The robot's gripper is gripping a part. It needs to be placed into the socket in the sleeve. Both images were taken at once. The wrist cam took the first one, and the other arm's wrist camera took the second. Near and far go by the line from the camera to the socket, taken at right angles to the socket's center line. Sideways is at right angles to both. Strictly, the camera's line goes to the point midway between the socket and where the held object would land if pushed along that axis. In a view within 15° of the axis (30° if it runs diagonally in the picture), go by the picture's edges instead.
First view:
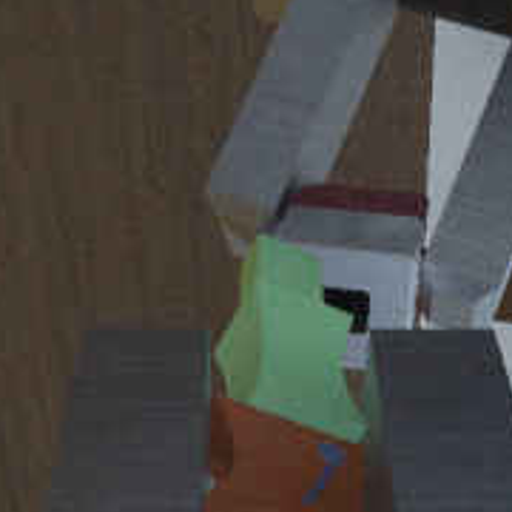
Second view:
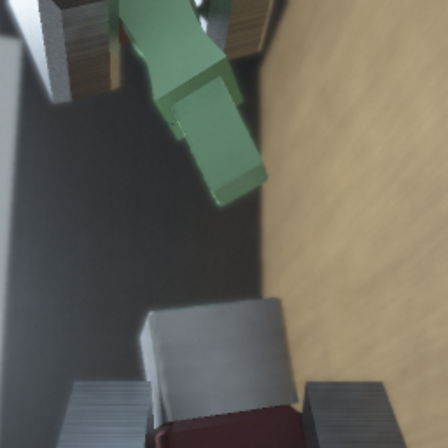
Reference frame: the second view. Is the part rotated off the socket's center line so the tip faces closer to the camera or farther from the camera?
Closer
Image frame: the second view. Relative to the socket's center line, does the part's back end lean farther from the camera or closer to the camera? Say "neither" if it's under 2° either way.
Farther
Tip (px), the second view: [241, 186]
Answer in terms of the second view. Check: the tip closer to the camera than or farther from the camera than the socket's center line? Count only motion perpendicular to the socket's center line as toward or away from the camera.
Closer
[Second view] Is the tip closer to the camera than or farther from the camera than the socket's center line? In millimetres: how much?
Closer, 8.6 mm
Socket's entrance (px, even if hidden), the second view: [206, 316]
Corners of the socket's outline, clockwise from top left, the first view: [303, 283], [371, 291], [367, 335], [300, 327]
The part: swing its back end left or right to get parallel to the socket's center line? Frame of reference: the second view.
Right
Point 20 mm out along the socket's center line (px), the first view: [305, 392]
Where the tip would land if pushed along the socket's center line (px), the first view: [301, 220]
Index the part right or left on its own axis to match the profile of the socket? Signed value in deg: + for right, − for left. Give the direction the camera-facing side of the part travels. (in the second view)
25
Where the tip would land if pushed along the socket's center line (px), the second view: [258, 292]
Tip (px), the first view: [279, 261]
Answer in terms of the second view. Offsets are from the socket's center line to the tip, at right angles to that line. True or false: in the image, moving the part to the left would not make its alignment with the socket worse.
True
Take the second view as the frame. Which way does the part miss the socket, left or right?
right
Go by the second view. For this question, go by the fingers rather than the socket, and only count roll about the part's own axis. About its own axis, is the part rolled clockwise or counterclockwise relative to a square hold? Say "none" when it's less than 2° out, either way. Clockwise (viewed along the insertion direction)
Clockwise
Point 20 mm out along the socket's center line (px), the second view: [182, 166]
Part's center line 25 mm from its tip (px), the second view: [160, 16]
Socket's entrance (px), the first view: [335, 309]
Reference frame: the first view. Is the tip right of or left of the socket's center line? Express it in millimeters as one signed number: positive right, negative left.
-7.3
